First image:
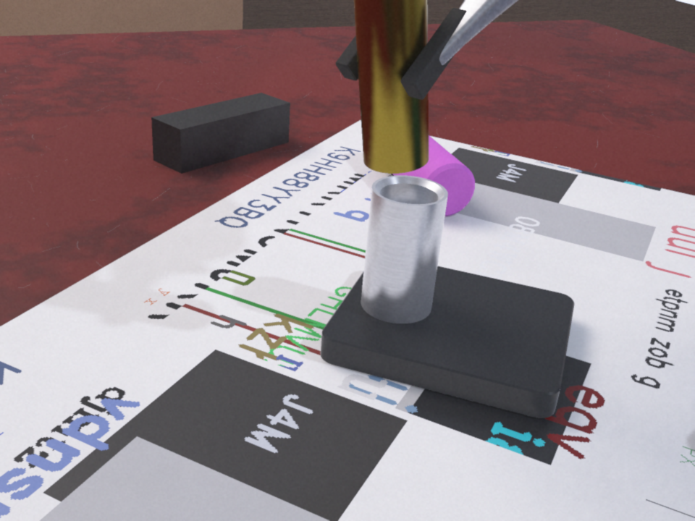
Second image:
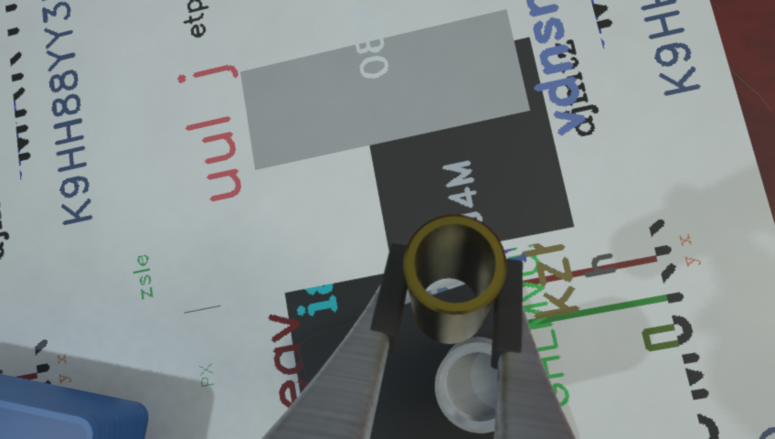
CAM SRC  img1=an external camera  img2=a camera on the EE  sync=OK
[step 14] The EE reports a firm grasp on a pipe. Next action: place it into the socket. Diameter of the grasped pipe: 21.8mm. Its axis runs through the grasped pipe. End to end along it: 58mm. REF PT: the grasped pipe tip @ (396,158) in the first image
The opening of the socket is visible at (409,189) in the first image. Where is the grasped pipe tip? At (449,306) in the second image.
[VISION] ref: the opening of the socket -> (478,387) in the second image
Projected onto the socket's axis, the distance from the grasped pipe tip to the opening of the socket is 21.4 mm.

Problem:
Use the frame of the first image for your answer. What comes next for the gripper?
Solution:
Swing the pipe's rear end 7.4 deg right and 5.6 deg farther from the camera, pivoting on its tip. Move the pipe 0.0060 m right and 0.0263 m farther from the camera. Then slide it straight in.

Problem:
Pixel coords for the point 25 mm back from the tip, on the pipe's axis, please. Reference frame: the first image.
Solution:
(393,87)

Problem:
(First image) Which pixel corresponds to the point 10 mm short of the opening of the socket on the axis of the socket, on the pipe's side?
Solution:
(412,164)

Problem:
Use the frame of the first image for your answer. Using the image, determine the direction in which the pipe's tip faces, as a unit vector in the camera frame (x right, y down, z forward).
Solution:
[0.07, 0.84, 0.54]

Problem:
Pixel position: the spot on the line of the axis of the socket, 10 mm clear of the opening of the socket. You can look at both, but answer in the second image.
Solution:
(479,391)

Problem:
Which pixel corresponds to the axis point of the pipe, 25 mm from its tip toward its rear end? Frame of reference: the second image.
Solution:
(451,291)

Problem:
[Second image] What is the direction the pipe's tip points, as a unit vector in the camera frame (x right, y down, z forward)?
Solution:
[0.07, 0.29, 0.95]

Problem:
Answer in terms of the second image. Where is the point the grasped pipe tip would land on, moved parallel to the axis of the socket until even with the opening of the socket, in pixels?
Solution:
(451,307)

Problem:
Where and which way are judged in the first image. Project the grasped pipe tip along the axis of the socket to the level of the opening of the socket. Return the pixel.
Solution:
(389,217)
